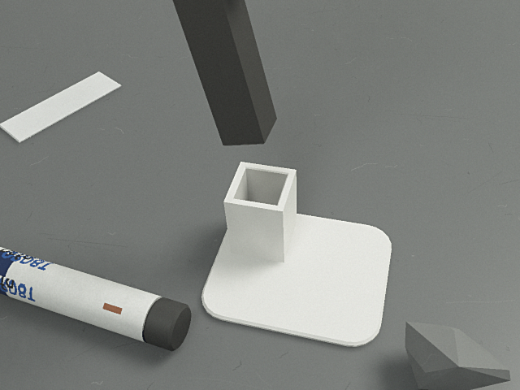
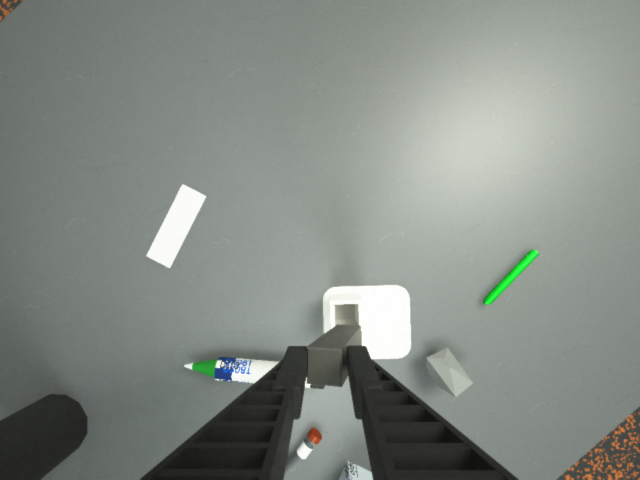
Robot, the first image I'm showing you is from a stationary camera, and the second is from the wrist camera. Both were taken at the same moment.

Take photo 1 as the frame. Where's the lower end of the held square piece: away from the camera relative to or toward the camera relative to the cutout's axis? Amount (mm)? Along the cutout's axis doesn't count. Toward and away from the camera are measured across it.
toward, 5.8 mm
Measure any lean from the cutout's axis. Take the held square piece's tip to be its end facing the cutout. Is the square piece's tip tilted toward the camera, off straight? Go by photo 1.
Yes.
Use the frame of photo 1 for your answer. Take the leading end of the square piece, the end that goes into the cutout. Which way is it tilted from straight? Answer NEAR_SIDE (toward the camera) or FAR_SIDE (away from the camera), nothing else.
NEAR_SIDE
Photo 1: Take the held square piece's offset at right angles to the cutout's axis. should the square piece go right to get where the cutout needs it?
yes
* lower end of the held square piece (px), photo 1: (250, 133)
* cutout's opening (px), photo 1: (260, 185)
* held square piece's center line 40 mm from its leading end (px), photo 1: (218, 30)
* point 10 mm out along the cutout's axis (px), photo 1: (259, 167)
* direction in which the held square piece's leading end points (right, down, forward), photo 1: [0.25, 0.78, 0.57]
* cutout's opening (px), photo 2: (346, 316)
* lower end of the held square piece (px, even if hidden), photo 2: (349, 337)
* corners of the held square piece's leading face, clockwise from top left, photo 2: (338, 325), (360, 326), (360, 349), (338, 347)
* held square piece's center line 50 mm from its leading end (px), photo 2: (332, 356)
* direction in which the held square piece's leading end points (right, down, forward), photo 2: [0.26, 0.09, 0.96]
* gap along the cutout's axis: 32.4 mm
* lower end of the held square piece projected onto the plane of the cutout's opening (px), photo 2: (346, 324)
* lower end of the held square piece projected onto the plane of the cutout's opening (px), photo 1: (255, 195)
